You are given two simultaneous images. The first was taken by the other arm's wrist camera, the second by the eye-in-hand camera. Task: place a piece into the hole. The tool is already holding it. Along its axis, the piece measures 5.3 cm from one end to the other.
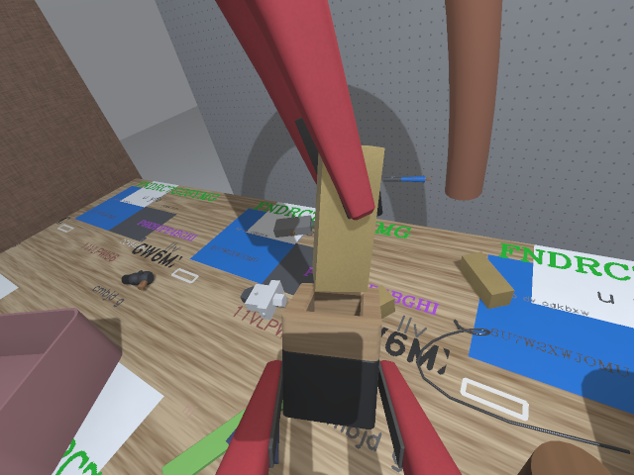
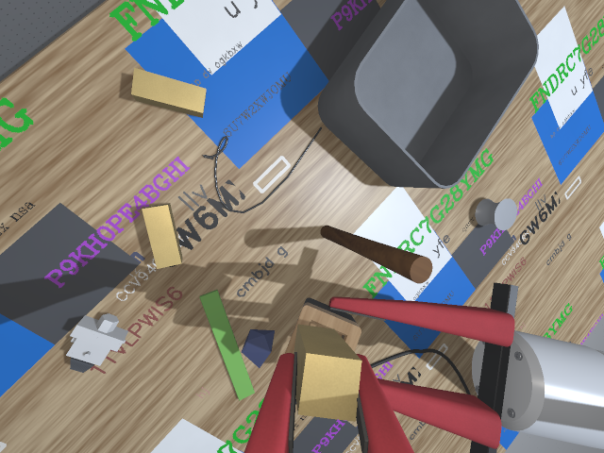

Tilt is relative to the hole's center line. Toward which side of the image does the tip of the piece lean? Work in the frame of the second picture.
Left
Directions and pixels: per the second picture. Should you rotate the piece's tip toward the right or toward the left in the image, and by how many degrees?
Toward the right, 7°
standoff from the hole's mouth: 7.4 mm
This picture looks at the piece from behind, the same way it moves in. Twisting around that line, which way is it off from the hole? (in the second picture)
Counterclockwise.
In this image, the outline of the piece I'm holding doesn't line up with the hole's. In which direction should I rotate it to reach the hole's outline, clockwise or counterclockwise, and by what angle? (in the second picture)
Clockwise, 14°.
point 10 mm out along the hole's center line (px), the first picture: [336, 277]
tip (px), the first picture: [337, 279]
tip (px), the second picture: [313, 345]
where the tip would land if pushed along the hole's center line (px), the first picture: [337, 296]
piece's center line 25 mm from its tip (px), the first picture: [342, 221]
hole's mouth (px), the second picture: [321, 346]
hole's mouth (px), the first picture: [335, 301]
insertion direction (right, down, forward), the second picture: [0.06, 0.14, 0.99]
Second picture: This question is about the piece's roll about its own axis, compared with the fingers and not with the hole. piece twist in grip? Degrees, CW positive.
+8°
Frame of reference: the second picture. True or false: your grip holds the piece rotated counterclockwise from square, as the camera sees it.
False
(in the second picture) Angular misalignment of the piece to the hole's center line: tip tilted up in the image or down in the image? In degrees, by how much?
0°
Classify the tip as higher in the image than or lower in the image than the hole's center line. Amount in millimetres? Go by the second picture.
higher, 2.1 mm
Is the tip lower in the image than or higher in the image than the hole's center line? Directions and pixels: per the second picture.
higher
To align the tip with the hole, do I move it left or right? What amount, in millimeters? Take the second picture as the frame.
right, 4.5 mm
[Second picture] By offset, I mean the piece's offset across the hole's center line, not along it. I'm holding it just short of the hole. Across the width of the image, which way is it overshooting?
To the left.
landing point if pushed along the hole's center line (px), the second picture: [313, 342]
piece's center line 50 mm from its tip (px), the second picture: [329, 383]
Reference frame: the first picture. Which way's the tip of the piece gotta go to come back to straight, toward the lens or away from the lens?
Toward
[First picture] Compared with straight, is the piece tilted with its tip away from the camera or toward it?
It's tilted with its tip away from the camera.
